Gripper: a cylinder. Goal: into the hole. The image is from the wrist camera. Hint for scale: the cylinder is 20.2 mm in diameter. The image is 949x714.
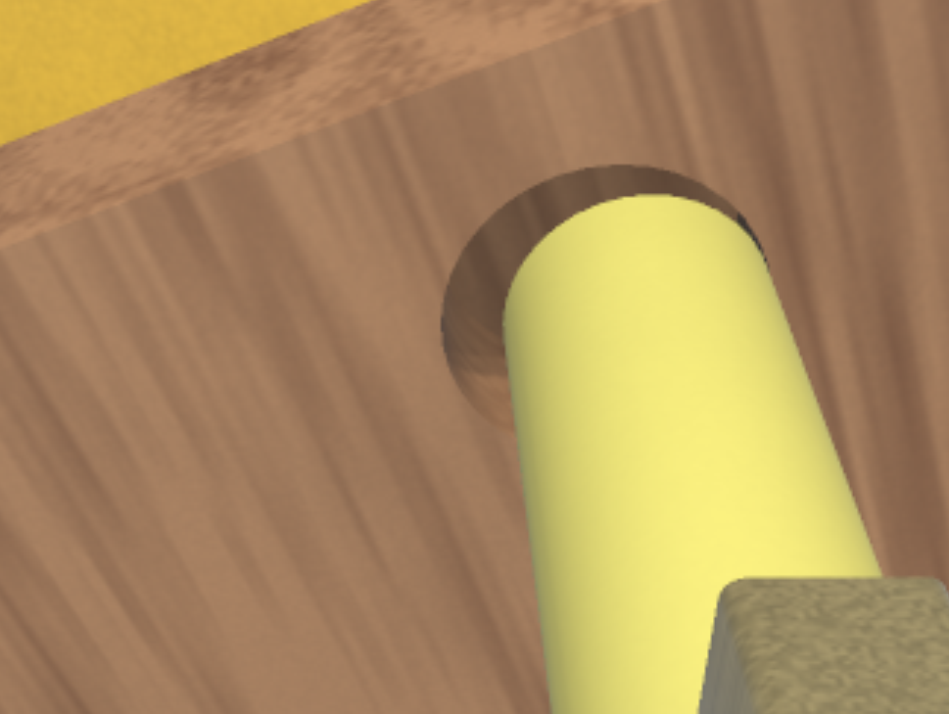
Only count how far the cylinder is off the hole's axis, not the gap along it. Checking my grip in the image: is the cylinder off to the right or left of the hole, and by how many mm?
Right, 2 mm
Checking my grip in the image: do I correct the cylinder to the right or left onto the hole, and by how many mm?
Left, 2 mm
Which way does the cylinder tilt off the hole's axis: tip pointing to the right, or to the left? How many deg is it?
0°
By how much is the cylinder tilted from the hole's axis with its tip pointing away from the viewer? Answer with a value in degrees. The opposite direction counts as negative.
0
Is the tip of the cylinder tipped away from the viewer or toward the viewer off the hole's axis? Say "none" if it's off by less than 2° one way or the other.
none
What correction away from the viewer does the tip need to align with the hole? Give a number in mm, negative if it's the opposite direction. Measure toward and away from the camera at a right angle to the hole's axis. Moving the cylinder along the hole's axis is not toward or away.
0
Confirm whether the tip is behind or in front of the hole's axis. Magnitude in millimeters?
0 mm
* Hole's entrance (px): [605, 320]
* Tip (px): [637, 320]
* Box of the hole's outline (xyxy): [441, 164, 771, 456]
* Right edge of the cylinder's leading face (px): [771, 285]
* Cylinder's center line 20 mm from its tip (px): [675, 477]
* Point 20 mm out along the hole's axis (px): [638, 474]
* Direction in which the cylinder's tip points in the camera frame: [-0.02, -0.67, 0.74]
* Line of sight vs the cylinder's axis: 32°
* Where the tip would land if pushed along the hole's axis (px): [634, 309]
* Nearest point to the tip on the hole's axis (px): [608, 331]
